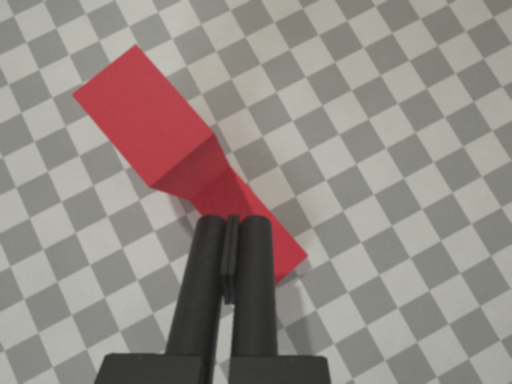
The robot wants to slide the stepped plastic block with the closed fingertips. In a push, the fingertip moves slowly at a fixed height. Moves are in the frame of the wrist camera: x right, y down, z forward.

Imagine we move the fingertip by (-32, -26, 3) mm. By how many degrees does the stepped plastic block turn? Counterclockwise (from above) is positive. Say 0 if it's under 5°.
-21

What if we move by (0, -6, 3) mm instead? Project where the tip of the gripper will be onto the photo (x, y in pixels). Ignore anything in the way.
(235, 215)

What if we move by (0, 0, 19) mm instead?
(236, 225)
